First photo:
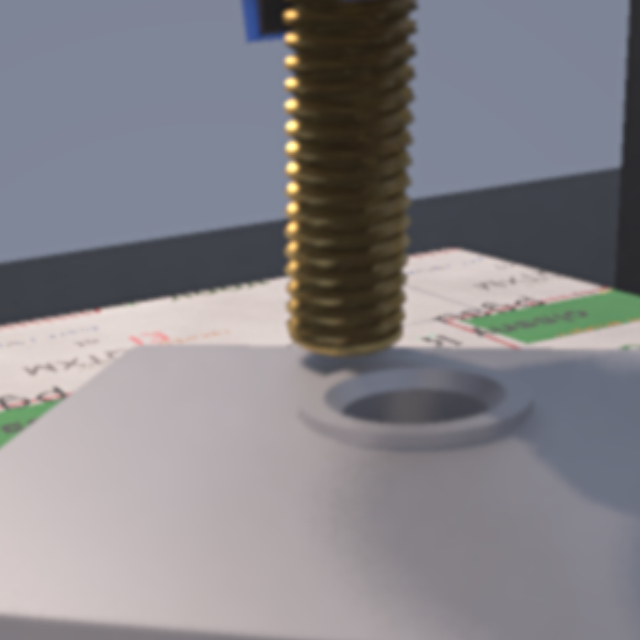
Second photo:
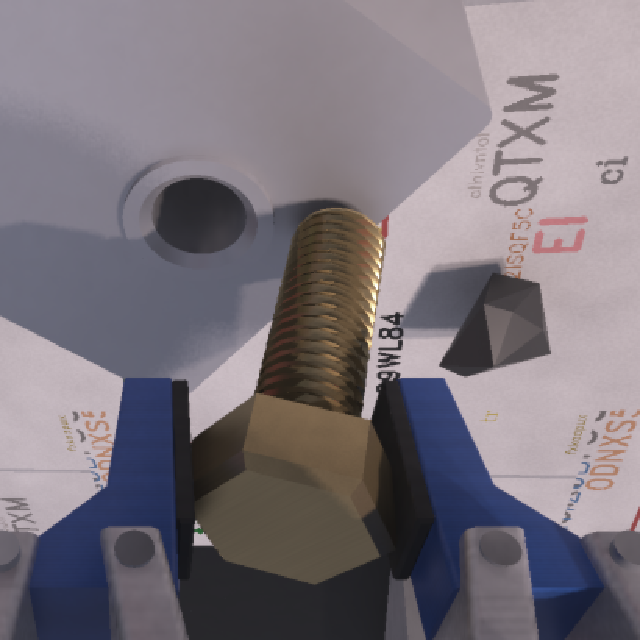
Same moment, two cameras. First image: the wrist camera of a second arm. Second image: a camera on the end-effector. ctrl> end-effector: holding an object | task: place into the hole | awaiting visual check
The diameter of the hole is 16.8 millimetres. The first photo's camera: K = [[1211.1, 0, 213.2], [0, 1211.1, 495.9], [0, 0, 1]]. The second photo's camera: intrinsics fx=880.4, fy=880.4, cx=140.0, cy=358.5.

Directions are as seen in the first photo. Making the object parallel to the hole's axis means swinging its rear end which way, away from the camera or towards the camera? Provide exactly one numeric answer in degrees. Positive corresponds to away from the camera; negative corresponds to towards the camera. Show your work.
If it were straight, the object would be seen about 75° from end-on
It's seen about 67° from end-on
Its rear end leans 75 - 67 = 8° towards the camera, so its leading end points away from the camera
=> 8

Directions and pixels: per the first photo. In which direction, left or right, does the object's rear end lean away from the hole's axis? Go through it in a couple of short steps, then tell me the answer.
Leading end at (345, 334)
30 mm back along its center line: (349, 102)
If it were straight, that would be at (337, 98)
The difference has a component of 12.9 px right
At about 8.25 px/mm, that's 12.9 / 8.25 = 1.6 mm
Its rear end leans asin(1.6 / 30) = 3° that way, so its leading end points left
=> Right

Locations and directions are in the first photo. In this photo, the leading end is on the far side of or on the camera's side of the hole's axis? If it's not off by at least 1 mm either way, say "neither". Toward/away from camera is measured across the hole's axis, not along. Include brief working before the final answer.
The first photo: leading end at (345, 334), hole at (414, 394)
The second photo: leading end at (338, 242), hole at (197, 224)
Let g be the gap along the axis, d the offset away from the first photo's camera, and s the offset to the right in the first photo
s ≈ -8.2 mm
In the first photo it looks 8.2 mm out along the axis: 0.95 g + 0.31 d + 0.01 s = 8.2
In the second photo it looks 24.5 mm across the axis (right is positive): 0.95 d - 0.3 s = 24.5
Solving: g = 1.1 mm, d = 23.2 mm
=> Far side

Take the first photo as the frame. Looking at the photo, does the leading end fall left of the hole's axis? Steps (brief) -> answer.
Leading end at (345, 334), hole at (414, 394)
Gap along the axis ≈ 1.2 mm
Pushed straight in, it lands at (345, 342)
Its miss has a component of 66.8 px left
Scale that way ≈ 8.13 px/mm
Offset = 66.8 / 8.13 = 8.2 mm
=> Yes
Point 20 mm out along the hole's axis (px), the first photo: (411, 219)
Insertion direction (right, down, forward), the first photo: [0.08, 0.92, 0.38]
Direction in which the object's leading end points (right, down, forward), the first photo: [0.04, 0.86, 0.51]
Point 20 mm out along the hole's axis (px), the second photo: (187, 302)
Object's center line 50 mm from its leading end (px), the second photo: (293, 472)
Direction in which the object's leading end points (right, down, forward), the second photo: [0.27, -0.71, 0.65]
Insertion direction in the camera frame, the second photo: [0.13, -0.73, 0.67]
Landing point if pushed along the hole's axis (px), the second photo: (338, 238)
